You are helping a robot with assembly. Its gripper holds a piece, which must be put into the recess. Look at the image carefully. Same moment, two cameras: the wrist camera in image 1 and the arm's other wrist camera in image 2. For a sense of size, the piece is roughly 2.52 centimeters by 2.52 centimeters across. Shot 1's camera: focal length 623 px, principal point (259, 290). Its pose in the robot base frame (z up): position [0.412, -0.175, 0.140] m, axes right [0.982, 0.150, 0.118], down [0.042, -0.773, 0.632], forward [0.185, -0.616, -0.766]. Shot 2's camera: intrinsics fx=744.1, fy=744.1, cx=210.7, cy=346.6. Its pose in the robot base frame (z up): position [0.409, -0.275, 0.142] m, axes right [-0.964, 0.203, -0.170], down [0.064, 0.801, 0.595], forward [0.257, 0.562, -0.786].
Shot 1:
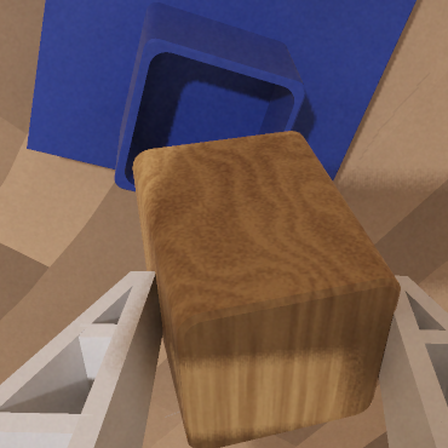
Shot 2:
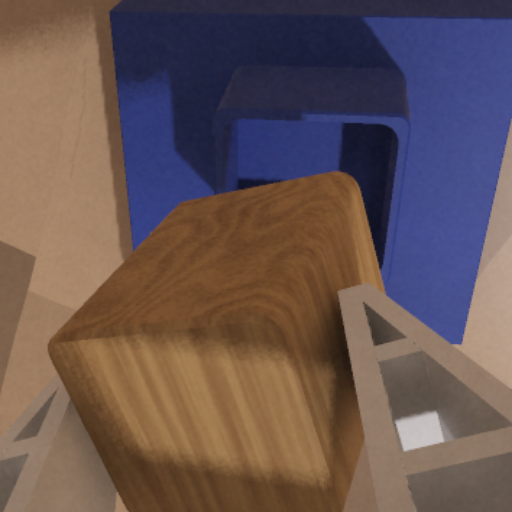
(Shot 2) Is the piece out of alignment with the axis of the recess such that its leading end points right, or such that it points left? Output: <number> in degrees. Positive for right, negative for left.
11

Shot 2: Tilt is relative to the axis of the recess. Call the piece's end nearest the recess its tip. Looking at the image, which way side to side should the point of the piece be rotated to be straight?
Left

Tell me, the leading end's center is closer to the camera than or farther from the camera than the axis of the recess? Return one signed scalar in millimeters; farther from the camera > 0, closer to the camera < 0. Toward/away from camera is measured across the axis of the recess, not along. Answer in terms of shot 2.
-0.5

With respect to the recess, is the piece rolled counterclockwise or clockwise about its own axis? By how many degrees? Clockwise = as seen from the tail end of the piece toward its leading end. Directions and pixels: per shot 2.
19° counterclockwise

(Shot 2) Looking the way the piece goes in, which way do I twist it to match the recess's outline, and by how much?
Clockwise, 19°

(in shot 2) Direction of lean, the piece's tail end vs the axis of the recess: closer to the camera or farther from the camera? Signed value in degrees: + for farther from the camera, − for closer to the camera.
0
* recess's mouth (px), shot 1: (207, 138)
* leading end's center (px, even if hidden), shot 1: (222, 210)
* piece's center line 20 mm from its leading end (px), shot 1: (258, 299)
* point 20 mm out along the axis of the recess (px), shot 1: (214, 195)
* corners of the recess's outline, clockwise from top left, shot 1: (153, 47), (299, 91), (252, 213), (121, 182)
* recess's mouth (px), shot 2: (305, 203)
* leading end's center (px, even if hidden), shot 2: (284, 274)
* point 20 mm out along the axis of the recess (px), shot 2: (294, 269)
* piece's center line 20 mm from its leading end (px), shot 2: (234, 360)
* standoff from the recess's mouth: 22.7 mm
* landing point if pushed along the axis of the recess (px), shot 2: (297, 198)
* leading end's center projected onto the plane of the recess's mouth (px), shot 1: (213, 143)

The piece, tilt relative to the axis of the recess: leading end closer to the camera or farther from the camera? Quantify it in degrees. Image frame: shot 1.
5° closer
